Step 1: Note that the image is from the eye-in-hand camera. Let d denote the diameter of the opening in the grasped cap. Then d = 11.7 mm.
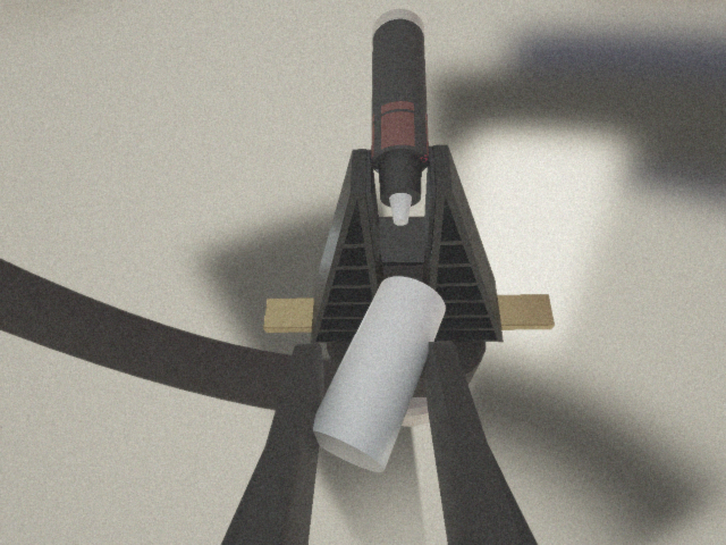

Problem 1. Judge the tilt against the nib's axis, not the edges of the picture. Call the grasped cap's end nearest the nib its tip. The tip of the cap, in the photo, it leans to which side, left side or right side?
right

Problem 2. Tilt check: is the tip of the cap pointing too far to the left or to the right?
right

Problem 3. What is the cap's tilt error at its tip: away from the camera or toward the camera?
The tip is off by 17° away from the camera.

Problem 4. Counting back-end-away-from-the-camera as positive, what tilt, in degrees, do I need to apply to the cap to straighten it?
17 degrees

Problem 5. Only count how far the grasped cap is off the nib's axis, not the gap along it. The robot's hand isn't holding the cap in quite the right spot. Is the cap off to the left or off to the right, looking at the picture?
It's off to the right.

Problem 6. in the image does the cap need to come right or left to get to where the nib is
left

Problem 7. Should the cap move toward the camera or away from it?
toward

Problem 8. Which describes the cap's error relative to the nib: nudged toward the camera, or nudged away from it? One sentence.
It's nudged away from the camera.
